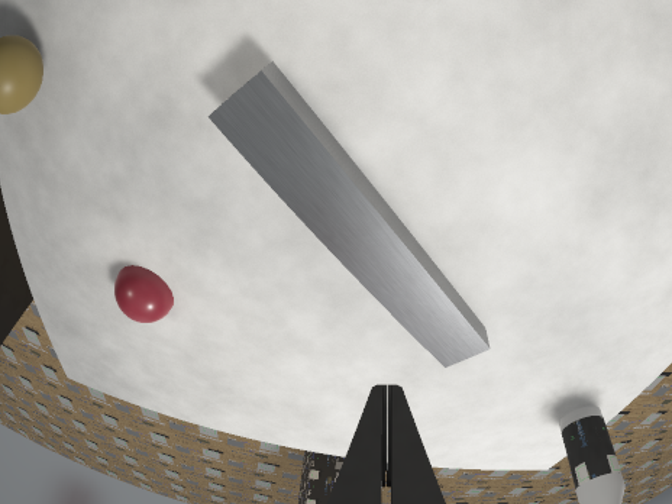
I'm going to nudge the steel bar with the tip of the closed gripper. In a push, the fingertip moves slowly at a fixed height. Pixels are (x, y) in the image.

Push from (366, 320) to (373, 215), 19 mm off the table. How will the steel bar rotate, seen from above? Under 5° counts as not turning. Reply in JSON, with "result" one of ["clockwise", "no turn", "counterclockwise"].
{"result": "no turn"}
